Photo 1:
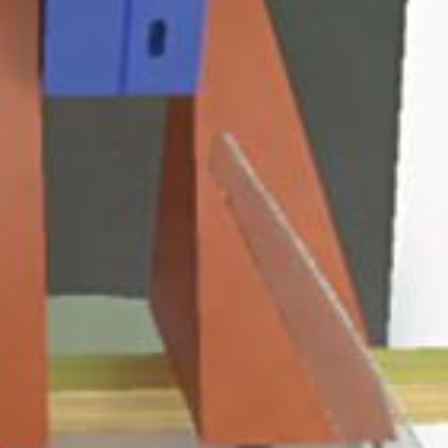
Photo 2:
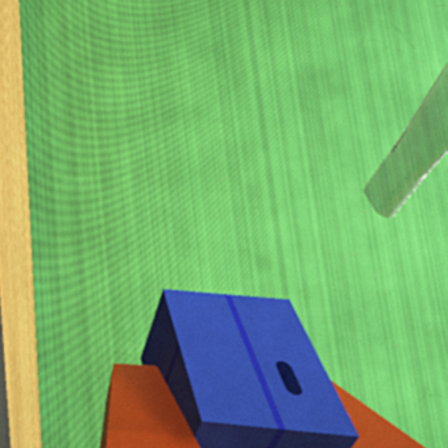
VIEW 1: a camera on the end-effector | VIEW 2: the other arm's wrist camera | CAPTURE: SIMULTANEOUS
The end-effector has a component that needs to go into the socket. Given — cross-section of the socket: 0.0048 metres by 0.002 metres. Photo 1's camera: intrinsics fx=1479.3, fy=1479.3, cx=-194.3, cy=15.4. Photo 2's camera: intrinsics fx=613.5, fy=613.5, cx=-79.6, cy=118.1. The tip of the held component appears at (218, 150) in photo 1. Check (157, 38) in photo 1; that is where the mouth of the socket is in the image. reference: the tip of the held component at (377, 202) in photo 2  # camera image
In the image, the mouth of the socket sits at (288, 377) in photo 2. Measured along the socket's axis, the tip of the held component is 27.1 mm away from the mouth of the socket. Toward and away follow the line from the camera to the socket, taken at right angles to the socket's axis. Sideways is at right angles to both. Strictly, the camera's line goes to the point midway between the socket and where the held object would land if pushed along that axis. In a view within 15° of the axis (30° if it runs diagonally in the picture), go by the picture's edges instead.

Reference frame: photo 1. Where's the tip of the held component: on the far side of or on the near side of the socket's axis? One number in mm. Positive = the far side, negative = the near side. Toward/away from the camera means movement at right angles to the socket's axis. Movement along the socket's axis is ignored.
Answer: -1.4

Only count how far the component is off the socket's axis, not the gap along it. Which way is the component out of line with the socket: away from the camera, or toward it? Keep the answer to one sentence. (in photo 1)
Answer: It is out of line toward the camera.

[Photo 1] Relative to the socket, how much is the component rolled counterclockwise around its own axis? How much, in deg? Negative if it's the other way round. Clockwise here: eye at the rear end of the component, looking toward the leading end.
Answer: -3
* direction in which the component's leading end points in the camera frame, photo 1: [-0.07, -0.48, 0.87]
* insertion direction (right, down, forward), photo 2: [-0.01, 0.84, 0.55]
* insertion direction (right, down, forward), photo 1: [0.03, -0.44, 0.90]

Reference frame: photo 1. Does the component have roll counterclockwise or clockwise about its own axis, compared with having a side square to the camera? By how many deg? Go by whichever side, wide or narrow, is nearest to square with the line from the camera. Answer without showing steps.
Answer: clockwise, 32°
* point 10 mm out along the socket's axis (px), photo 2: (317, 325)
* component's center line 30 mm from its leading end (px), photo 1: (339, 370)

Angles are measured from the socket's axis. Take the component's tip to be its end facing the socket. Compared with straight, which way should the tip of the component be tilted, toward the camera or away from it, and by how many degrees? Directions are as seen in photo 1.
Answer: Away from the camera, 5°

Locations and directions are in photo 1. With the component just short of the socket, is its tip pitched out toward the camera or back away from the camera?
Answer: Out toward the camera
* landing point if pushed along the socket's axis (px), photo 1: (164, 24)
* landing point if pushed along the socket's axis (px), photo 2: (288, 365)
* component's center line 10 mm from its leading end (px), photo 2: (435, 126)

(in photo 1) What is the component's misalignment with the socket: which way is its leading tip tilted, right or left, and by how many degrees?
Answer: Left, 4 degrees

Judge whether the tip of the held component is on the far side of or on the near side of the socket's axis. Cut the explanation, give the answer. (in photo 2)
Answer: far side

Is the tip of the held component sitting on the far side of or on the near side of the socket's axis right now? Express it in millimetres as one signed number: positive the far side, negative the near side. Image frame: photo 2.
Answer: 1.8

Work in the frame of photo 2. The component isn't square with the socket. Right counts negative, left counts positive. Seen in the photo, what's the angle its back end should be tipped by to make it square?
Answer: 6°

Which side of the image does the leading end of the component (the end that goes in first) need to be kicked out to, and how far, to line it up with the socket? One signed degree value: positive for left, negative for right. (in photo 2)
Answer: -6°
